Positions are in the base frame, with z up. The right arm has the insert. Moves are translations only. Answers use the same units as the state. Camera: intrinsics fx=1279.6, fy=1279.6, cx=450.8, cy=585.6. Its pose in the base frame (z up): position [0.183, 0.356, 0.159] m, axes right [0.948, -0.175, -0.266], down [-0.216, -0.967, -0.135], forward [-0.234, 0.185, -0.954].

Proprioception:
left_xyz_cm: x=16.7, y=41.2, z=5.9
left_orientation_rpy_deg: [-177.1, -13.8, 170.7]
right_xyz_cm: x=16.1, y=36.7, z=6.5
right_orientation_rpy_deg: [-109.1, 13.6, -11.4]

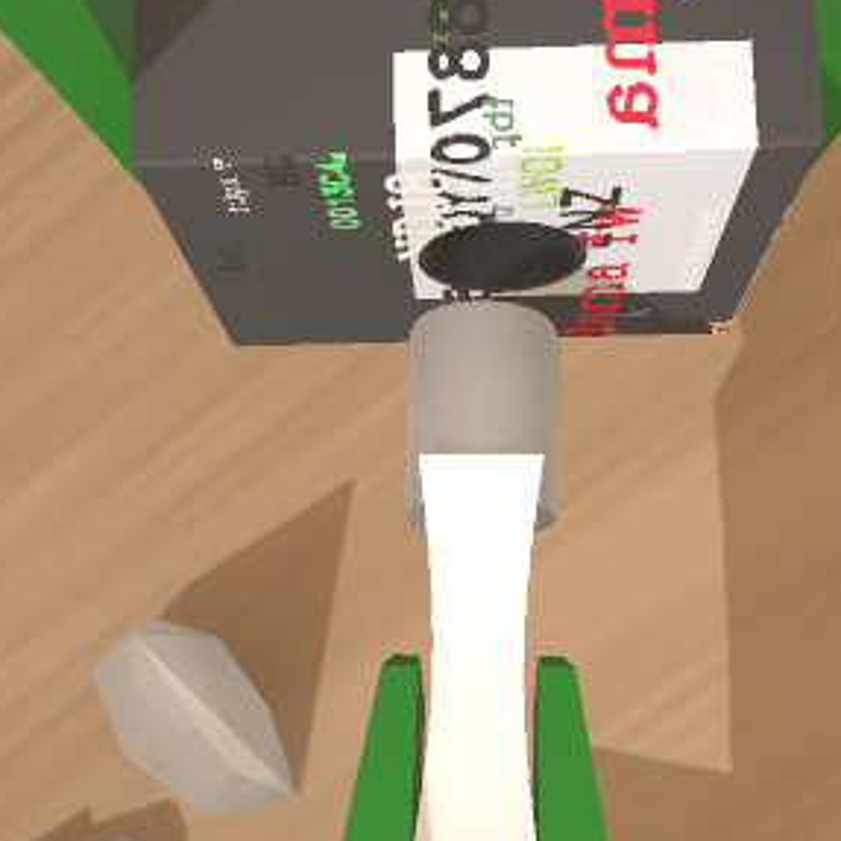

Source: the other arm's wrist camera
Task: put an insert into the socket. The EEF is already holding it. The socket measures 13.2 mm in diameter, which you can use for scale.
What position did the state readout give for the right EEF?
x=16.1, y=36.7, z=6.5
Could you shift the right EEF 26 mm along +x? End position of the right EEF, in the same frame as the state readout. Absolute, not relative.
x=18.7, y=36.7, z=6.5
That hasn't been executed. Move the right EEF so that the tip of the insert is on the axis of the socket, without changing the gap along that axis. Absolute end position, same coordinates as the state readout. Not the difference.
x=16.2, y=36.7, z=6.4
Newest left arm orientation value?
[-177.1, -13.8, 170.7]
